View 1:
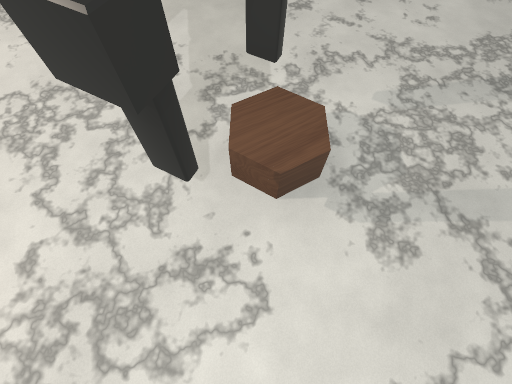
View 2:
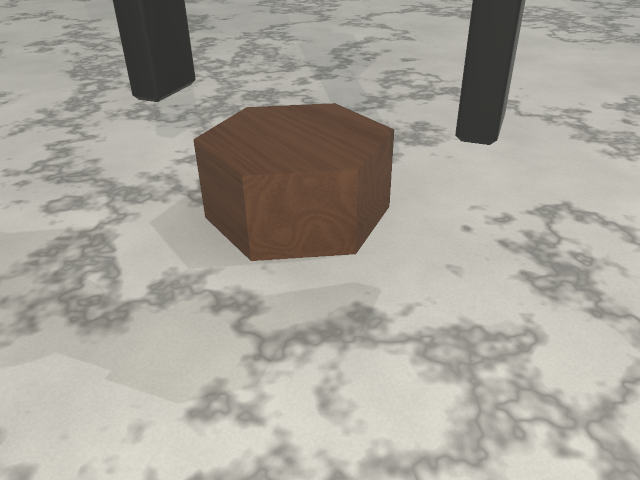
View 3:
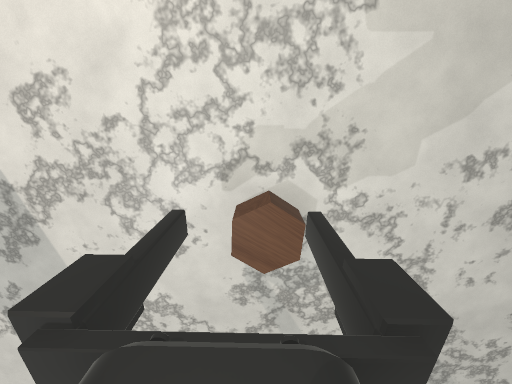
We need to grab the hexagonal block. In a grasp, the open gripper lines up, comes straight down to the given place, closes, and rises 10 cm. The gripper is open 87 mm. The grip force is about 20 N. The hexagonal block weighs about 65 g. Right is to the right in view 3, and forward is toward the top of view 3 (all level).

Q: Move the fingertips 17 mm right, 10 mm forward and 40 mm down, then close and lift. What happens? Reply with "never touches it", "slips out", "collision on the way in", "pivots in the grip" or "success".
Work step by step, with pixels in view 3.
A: Open fingertips: (219, 191) and (315, 193)
Their height above the table: 13 mm
Way in: clear.
The fingers overlap it by 20 mm from their tips.
They meet a corner or a slope.
That's too steep for friction to hold.
Answer: slips out
